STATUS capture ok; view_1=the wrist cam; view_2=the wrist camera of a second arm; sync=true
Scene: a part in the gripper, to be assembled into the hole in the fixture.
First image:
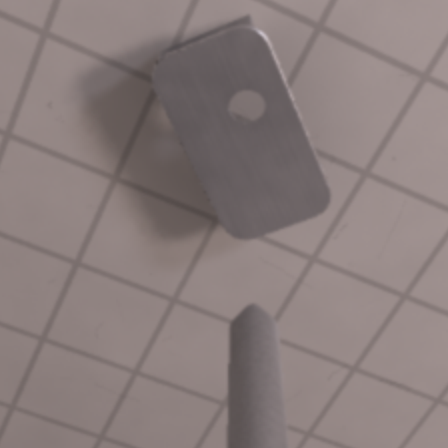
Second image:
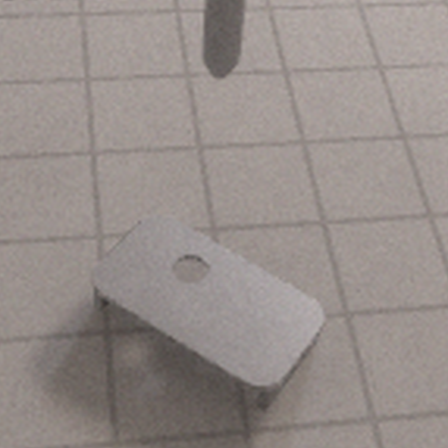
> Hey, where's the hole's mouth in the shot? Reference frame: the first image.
(247, 107)
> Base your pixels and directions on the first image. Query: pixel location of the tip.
(253, 311)
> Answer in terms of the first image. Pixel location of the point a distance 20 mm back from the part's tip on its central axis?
(255, 390)
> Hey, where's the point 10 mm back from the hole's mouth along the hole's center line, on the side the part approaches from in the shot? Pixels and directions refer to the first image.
(247, 119)
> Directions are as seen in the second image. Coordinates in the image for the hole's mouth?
(190, 269)
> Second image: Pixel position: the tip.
(219, 74)
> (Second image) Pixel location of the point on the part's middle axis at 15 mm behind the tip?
(223, 26)
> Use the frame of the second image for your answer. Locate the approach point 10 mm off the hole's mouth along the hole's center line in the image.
(191, 250)
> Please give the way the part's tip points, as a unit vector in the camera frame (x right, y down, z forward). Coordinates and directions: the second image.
[-0.07, 0.59, 0.80]
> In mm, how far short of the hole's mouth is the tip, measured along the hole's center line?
88.8 mm
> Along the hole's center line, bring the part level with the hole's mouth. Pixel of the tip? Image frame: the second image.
(201, 284)
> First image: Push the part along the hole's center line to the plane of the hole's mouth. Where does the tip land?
(246, 127)
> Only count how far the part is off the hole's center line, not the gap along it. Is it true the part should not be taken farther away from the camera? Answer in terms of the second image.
No
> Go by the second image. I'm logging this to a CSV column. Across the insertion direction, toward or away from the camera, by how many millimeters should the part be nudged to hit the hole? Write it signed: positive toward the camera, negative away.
-5.5
